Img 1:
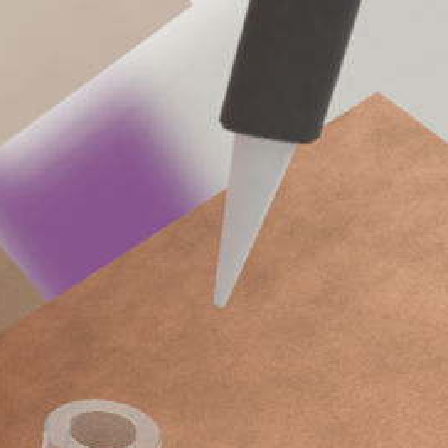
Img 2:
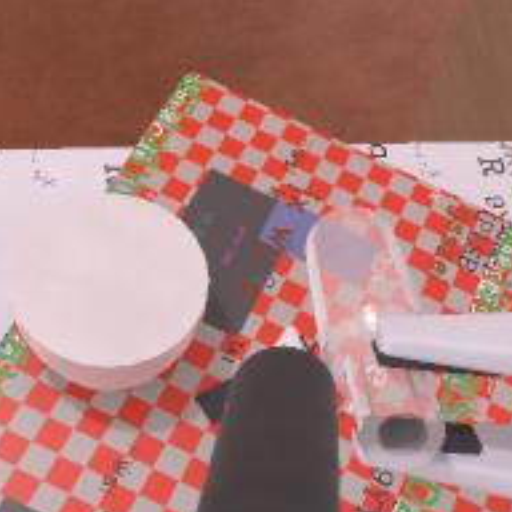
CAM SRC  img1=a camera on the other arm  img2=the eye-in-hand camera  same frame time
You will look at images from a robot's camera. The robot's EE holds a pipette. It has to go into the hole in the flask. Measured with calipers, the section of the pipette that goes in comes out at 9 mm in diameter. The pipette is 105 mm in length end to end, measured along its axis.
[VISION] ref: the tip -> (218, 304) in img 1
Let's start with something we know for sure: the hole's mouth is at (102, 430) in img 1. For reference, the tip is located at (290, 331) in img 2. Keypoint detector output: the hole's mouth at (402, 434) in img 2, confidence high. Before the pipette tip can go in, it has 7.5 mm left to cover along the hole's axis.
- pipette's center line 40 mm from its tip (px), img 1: (294, 33)
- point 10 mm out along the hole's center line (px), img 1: (109, 365)
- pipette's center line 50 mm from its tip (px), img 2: (273, 479)
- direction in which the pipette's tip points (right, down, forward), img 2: [0.04, -0.30, 0.95]
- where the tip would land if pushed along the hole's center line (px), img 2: (289, 311)
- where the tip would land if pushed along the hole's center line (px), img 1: (211, 346)
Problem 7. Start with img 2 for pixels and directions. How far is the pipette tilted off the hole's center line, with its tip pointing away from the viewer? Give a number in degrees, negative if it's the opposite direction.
9
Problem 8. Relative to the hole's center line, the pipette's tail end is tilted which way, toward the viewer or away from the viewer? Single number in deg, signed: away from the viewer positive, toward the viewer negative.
-9
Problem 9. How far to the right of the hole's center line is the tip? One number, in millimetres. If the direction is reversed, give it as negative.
-15.2
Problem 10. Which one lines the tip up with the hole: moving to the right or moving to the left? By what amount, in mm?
right, 15.2 mm
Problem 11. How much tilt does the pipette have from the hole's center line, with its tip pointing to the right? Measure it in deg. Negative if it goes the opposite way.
3
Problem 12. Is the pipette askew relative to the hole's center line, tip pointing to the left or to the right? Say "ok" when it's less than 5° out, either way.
ok
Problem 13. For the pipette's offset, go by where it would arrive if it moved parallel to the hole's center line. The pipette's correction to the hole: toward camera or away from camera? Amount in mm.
Away from camera, 28.9 mm.
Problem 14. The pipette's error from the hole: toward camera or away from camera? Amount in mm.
Toward camera, 28.9 mm.
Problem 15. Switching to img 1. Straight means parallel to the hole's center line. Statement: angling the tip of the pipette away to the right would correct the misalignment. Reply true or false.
true
